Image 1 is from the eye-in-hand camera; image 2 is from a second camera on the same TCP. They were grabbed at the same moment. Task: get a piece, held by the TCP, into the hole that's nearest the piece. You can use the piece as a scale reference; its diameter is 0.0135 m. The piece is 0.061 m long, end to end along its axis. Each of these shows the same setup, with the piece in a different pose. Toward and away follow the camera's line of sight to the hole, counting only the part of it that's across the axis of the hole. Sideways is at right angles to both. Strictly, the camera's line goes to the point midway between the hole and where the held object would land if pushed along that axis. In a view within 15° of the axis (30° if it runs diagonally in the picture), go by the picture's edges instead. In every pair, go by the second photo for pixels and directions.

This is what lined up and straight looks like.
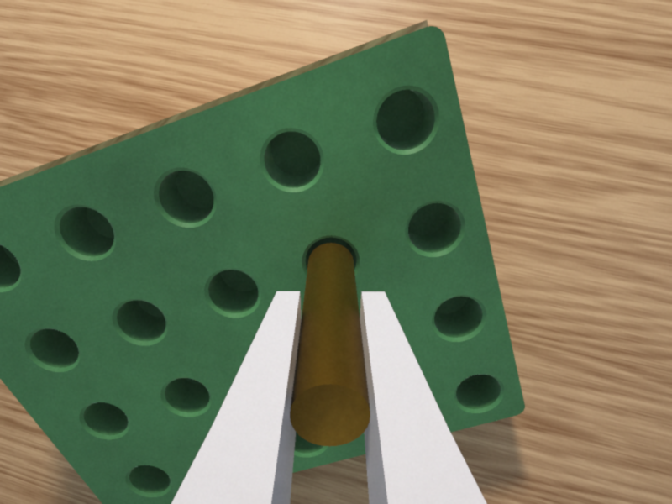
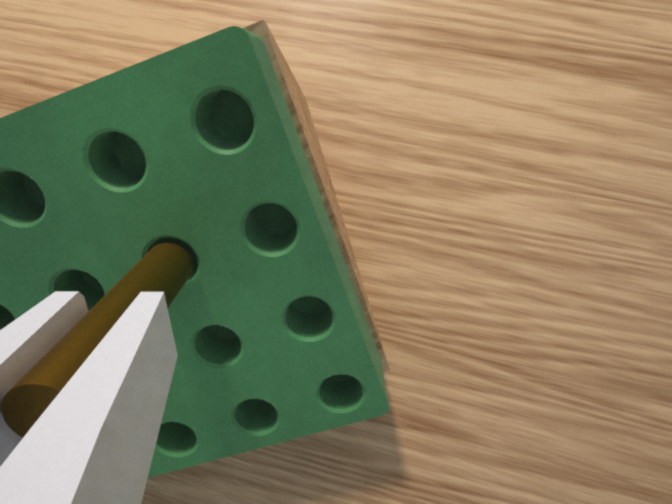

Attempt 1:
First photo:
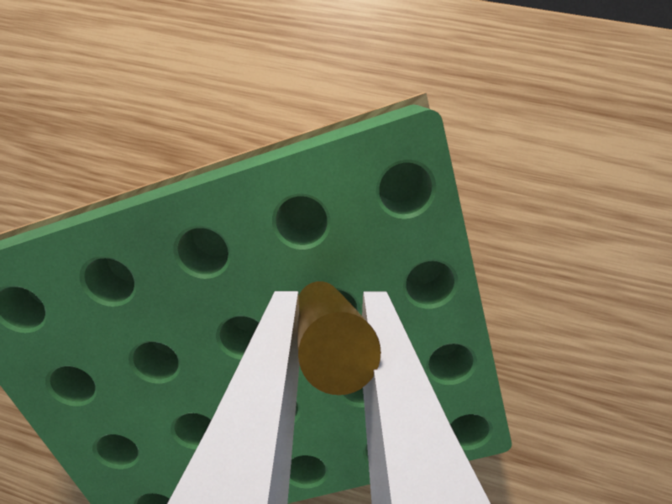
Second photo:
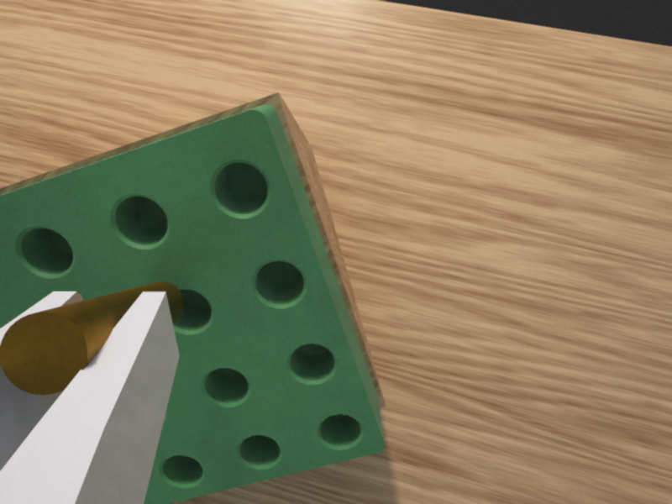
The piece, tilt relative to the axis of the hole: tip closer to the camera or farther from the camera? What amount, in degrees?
Farther, 20°
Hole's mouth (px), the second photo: (186, 311)
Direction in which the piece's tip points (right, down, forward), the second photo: [-0.09, -0.01, 1.00]
